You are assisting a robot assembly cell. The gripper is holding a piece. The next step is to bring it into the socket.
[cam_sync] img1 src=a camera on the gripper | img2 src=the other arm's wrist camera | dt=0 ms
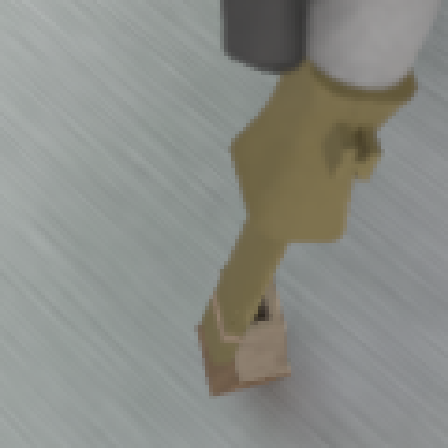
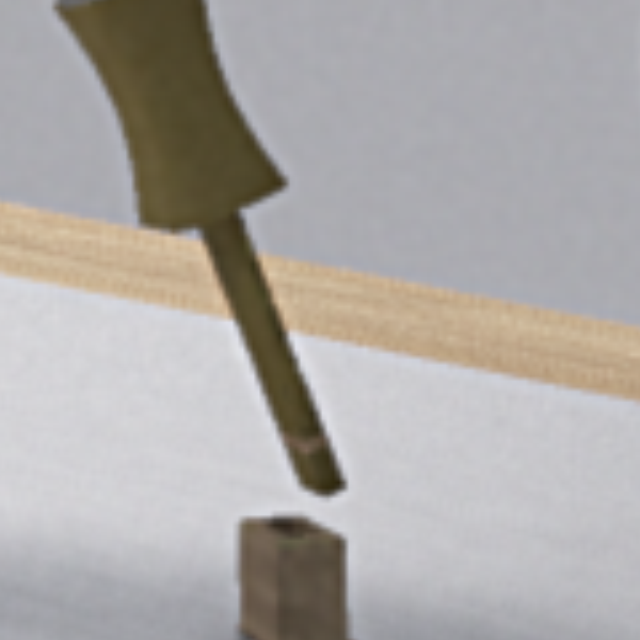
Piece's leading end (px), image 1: [215, 342]
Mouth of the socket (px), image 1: [251, 296]
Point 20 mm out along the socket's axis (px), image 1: [240, 153]
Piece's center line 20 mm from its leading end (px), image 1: [284, 194]
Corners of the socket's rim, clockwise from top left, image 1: [233, 274], [259, 270], [271, 319], [244, 324]
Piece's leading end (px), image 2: [323, 488]
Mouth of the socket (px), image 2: [290, 526]
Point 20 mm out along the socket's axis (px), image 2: [282, 222]
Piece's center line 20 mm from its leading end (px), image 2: [218, 218]
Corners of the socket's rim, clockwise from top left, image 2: [258, 519], [293, 516], [323, 533], [287, 536]
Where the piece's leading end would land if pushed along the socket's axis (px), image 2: [324, 507]
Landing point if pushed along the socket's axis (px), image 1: [216, 350]
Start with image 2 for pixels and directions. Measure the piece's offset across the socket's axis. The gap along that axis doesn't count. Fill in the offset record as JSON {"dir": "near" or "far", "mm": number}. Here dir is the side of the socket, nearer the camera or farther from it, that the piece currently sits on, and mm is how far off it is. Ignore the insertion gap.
{"dir": "far", "mm": 6.4}
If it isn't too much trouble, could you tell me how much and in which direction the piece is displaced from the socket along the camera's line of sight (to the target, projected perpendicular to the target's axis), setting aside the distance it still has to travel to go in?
6.4 mm away from the camera
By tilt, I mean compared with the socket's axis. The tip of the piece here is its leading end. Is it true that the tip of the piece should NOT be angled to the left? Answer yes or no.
no
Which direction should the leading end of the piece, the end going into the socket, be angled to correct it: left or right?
left
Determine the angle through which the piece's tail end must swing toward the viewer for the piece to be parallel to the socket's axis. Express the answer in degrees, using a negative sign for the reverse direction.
-7
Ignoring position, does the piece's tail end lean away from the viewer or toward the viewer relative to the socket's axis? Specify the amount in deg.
7° toward
